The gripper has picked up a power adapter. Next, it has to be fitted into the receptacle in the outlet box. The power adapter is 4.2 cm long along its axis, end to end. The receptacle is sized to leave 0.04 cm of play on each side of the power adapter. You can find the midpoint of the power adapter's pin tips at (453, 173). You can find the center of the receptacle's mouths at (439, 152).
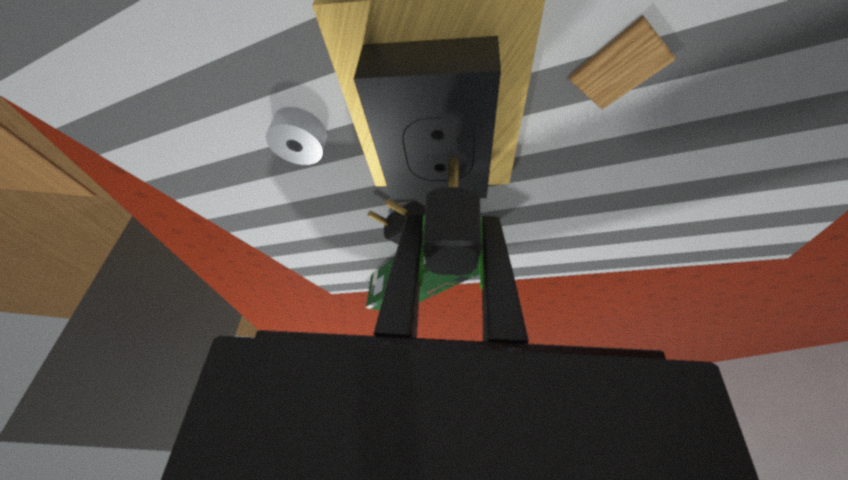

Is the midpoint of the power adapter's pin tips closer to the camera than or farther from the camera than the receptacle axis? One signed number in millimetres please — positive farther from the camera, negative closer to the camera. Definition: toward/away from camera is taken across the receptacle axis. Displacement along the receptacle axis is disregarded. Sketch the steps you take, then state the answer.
Tip at (453, 173), receptacle at (439, 152)
Gap along the axis ≈ 4.2 mm
Pushed straight in, it lands at (453, 166)
Its miss has a component of 13.0 px farther from the camera
Scale that way ≈ 1.63 px/mm
Offset = 13.0 / 1.63 = 8.0 mm
=> 8.0
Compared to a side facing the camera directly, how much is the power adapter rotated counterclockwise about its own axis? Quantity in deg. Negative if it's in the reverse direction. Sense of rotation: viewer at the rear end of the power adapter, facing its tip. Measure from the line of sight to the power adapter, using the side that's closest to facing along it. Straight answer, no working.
0
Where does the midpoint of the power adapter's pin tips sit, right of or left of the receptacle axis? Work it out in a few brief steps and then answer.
Tip at (453, 173), receptacle at (439, 152)
Gap along the axis ≈ 4.2 mm
Pushed straight in, it lands at (453, 166)
Its miss has a component of 14.8 px right
Scale that way ≈ 2.3 px/mm
Offset = 14.8 / 2.3 = 6.4 mm
=> Right
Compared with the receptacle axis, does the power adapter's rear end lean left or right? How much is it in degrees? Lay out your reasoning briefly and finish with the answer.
Tip at (453, 173)
30 mm back along its center line: (452, 235)
If it were straight, that would be at (451, 231)
The difference has a component of 0.7 px right
At about 2.52 px/mm, that's 0.7 / 2.52 = 0.3 mm
Its rear end leans asin(0.3 / 30) = 1° that way, so its tip points left
=> 1° right
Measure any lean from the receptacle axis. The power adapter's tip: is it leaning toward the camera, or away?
toward
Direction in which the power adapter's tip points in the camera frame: [0.05, -0.91, 0.40]
